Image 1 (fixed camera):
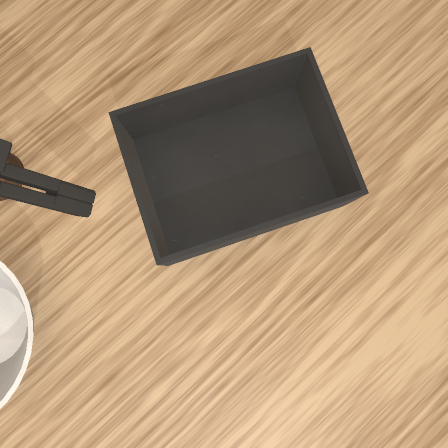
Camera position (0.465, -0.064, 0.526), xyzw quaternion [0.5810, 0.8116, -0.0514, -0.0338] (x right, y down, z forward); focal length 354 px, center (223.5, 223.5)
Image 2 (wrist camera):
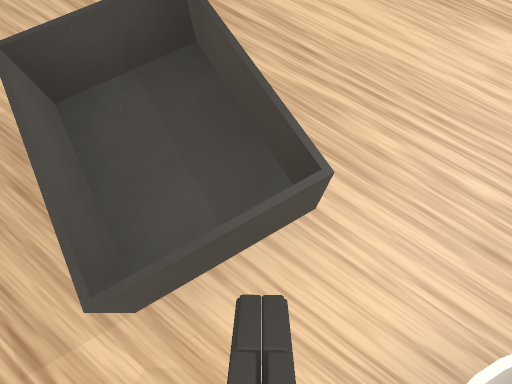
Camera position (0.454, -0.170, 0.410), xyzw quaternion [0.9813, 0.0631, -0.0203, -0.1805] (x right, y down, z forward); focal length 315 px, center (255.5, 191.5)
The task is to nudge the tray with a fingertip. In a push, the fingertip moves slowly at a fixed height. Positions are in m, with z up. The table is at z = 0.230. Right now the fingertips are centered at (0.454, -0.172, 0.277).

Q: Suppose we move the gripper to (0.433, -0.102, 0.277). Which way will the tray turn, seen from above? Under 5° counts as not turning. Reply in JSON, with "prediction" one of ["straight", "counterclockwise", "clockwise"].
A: {"prediction": "counterclockwise"}

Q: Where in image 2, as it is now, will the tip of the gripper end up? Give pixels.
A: (237, 152)
